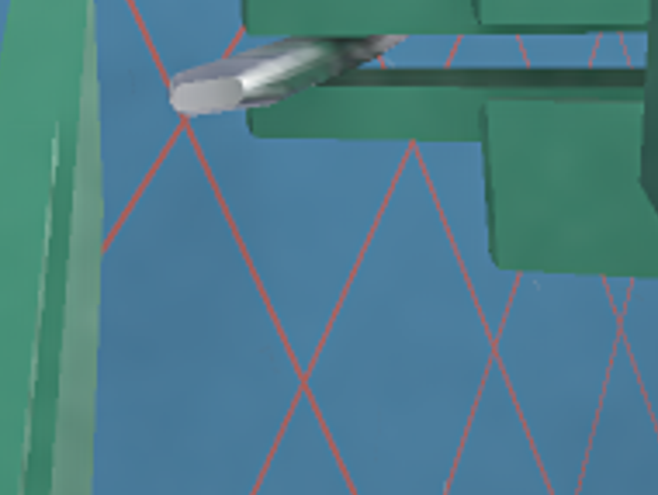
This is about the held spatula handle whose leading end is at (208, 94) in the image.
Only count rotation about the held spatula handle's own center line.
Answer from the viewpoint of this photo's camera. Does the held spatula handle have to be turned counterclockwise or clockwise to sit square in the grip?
Clockwise
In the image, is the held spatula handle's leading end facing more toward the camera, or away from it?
Toward
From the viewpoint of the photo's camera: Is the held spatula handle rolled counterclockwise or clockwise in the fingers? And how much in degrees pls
Counterclockwise, 7°
